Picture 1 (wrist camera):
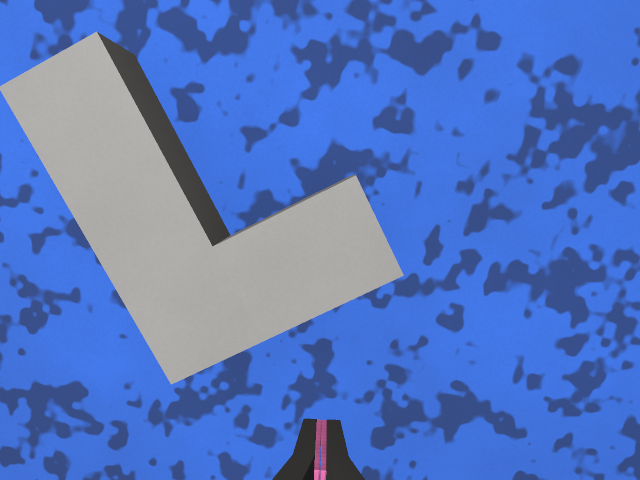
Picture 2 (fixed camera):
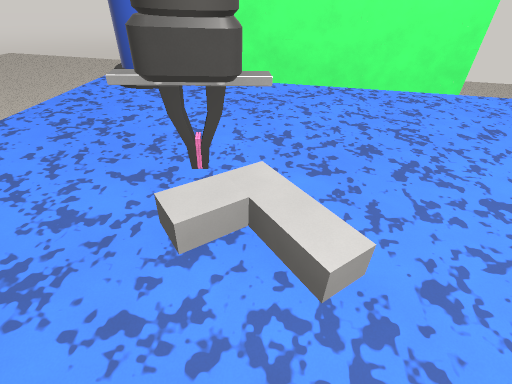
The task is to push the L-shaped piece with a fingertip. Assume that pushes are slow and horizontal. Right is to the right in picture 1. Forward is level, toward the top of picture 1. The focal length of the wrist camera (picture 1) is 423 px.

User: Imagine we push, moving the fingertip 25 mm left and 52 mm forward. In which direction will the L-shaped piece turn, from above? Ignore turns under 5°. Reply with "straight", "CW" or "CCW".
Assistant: straight

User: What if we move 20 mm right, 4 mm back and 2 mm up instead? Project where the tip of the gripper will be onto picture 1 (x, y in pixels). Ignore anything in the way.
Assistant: [385, 449]
